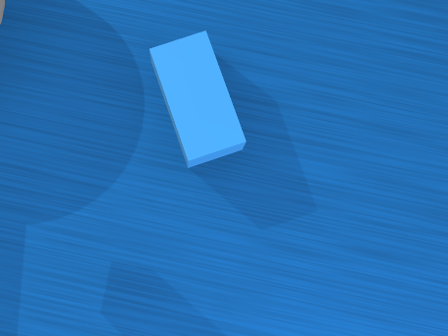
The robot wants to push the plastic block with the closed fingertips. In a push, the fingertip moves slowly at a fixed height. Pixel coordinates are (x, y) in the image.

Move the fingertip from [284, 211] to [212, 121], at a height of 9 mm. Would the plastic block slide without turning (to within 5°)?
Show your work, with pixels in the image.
In the image, it goes mostly up.
The center of mass is at [196, 100].
The push's line passes through the center of mass.
Pushing up, through the center of mass, slides it with almost no turn.
Answer: Yes.
